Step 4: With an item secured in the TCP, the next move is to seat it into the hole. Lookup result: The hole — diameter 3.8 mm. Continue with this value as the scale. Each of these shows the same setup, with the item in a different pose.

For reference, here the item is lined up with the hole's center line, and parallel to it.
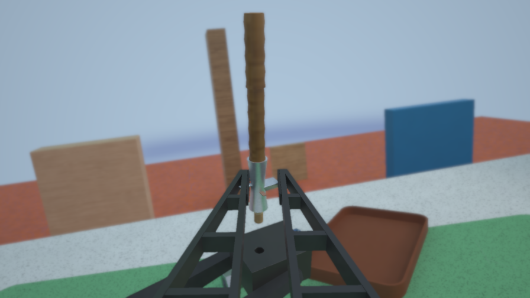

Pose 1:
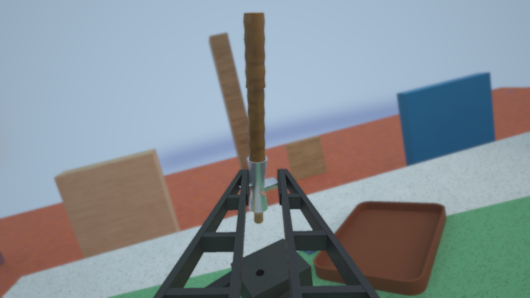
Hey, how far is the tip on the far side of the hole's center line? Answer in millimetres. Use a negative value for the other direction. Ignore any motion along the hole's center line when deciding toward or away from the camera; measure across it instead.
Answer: 0

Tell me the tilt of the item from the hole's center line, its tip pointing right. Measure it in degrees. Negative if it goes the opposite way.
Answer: -7

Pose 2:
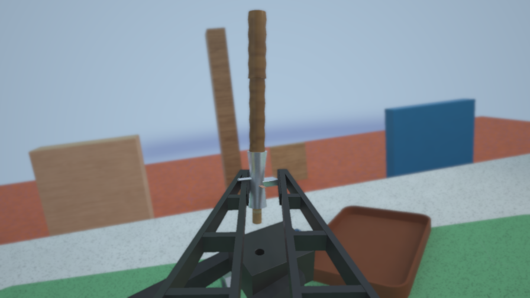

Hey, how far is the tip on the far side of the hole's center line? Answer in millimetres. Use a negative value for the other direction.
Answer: 1

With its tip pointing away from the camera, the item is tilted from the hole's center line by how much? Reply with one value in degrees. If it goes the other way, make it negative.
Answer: -16

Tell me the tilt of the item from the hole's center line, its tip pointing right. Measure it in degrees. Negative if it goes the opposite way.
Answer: -1

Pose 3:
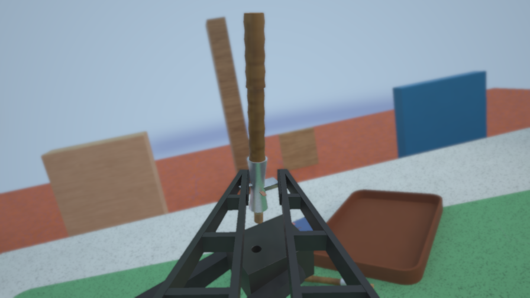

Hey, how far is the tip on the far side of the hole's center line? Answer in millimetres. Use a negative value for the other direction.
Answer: 8

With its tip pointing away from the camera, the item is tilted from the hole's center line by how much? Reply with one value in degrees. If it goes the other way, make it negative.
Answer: -2

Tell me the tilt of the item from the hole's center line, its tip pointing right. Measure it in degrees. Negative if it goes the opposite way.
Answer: -4

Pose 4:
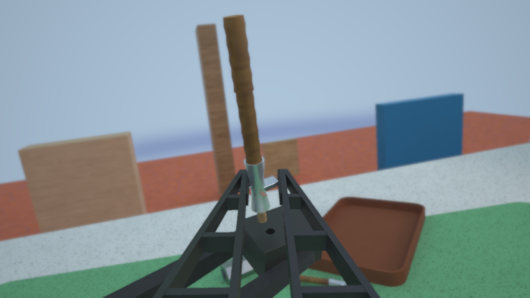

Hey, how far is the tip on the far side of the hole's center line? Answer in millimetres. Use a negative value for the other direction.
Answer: 0

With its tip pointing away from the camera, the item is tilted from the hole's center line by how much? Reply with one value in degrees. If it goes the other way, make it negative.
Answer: 3

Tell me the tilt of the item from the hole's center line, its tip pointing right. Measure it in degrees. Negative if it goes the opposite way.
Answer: 6

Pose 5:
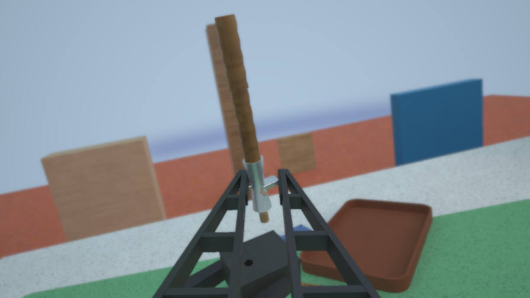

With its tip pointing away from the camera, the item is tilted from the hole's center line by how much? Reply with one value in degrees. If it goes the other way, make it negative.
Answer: -1

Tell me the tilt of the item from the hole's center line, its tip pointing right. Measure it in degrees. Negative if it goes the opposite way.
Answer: 5

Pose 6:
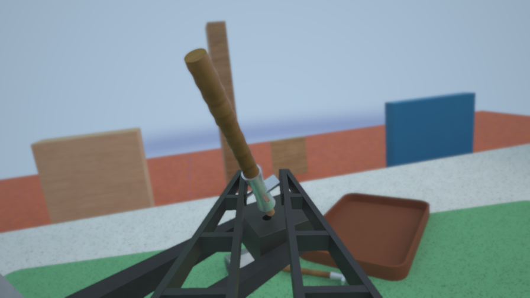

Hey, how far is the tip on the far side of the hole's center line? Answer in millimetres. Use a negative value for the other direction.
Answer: 0

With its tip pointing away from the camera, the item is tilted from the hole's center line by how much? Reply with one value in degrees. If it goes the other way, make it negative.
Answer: 22

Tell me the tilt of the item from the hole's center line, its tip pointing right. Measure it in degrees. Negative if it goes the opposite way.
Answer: 15

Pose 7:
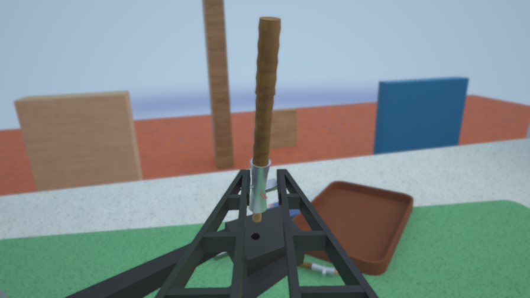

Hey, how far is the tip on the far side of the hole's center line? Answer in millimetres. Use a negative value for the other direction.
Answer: 0

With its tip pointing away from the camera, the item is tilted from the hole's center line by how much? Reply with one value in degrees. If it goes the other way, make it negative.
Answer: 0

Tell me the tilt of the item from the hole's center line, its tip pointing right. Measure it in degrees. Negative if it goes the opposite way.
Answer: 0
